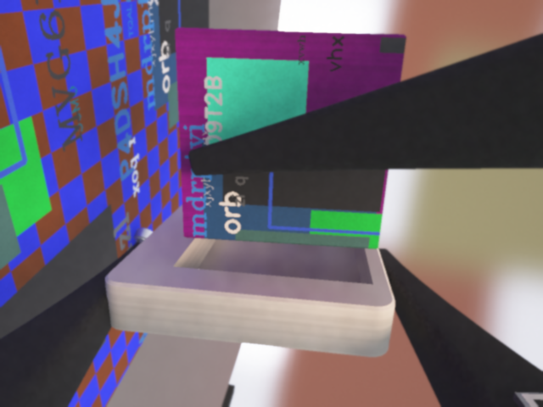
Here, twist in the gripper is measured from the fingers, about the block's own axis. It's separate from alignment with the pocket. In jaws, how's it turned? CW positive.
-25.6°
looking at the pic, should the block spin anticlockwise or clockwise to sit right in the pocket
clockwise
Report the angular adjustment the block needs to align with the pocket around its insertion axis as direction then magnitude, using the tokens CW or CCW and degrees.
CW 2.7
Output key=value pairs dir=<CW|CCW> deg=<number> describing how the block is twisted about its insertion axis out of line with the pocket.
dir=CCW deg=2.7
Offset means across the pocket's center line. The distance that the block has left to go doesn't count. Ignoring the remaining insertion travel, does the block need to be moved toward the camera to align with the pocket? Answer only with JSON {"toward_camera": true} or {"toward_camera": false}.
{"toward_camera": false}
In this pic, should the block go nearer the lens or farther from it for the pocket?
Farther
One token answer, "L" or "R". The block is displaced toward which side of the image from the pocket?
R
